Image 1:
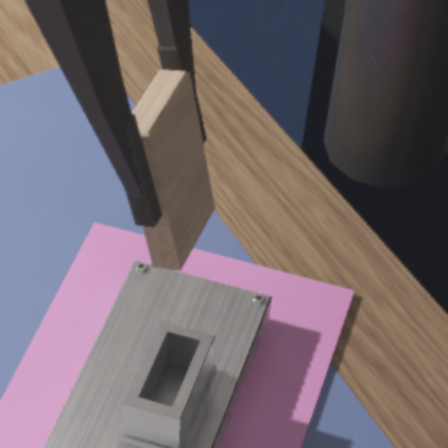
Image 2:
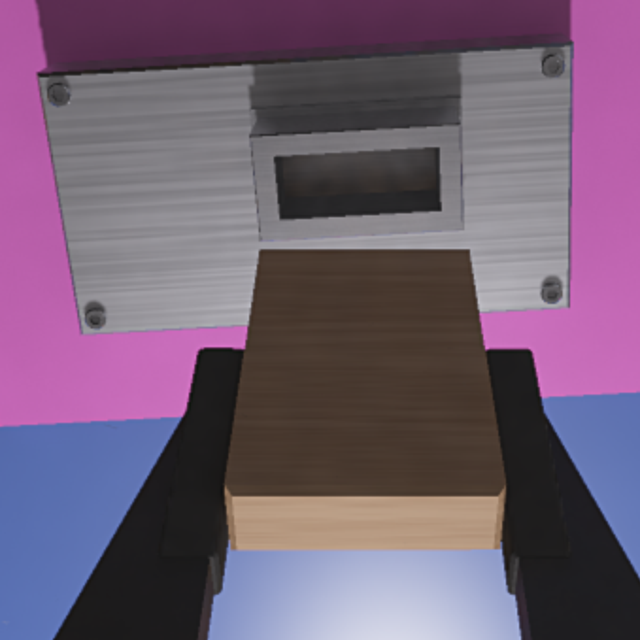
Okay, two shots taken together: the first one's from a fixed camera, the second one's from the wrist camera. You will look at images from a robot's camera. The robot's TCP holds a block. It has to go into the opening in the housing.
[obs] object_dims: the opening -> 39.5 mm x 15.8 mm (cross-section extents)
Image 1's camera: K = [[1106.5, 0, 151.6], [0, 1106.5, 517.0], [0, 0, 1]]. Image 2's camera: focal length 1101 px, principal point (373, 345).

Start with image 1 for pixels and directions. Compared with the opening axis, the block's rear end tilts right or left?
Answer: left
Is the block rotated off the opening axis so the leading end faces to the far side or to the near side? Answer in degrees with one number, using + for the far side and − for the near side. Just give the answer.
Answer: -4
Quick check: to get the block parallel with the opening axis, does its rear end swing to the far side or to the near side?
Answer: near side
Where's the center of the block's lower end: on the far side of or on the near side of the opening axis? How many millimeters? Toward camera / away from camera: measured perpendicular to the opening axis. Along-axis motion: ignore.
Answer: 3 mm to the near side
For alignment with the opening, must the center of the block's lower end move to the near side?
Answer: no
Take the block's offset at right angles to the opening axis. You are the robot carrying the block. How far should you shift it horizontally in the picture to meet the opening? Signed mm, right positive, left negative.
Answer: -4 mm
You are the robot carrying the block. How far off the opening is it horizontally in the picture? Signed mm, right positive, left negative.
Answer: +4 mm
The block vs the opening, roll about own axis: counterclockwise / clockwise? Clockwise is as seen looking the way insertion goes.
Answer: clockwise
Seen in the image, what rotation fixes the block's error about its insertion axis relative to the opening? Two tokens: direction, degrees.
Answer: anticlockwise 4
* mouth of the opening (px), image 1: (169, 368)
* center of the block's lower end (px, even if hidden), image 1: (184, 239)
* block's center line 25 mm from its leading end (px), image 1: (172, 185)
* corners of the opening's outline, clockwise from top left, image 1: (167, 331), (200, 340), (172, 407), (137, 397)
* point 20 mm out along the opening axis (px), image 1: (171, 338)
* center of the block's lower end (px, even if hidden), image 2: (364, 274)
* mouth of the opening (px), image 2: (358, 184)
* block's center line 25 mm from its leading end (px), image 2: (364, 361)
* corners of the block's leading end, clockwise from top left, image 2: (266, 250), (462, 251), (459, 298), (268, 297)
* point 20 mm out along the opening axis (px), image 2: (357, 206)
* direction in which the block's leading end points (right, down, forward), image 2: [-0.01, -0.58, 0.82]
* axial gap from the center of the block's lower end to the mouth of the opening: 81 mm
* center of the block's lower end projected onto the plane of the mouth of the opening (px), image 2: (365, 165)
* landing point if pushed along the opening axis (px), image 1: (178, 374)
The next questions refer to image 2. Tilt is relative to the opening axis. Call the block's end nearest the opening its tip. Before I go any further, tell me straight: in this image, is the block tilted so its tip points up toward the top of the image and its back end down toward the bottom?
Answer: Yes
